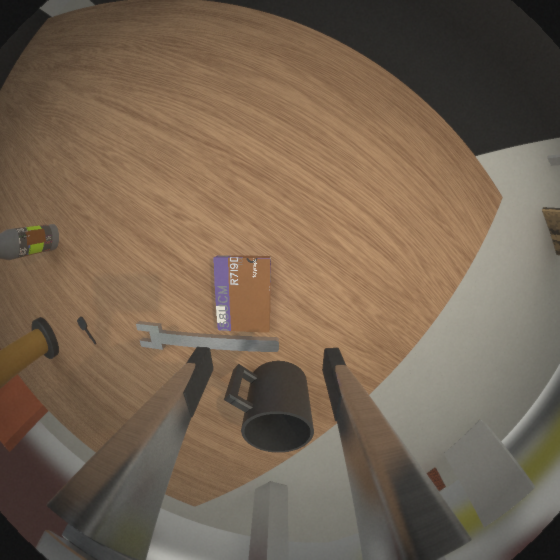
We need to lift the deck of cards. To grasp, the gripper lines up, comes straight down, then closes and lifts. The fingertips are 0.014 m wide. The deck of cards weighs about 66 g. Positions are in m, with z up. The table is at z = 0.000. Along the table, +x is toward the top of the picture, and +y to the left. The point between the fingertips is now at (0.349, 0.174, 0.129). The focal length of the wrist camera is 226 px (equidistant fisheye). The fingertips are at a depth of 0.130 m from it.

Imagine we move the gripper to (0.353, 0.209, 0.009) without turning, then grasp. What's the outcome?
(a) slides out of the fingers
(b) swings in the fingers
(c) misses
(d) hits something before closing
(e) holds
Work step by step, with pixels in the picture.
Open fingertips: (212, 294) and (273, 294)
Their height above the table: 0.009 m
Way in: clear.
The fingers overlap it by 0.008 m from their tips.
Width at the pads: 0.058 m
Once gripped, the pads press on it head-on.
Weight: about 66 g
Center of mass: (243, 294), 0.001 m horizontally from the middle of where it's gripped
The pads can hold that.
Answer: e

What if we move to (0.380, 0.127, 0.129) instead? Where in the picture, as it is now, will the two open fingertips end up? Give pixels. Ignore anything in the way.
(288, 315) and (401, 311)

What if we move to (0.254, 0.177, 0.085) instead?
(234, 412) and (303, 413)
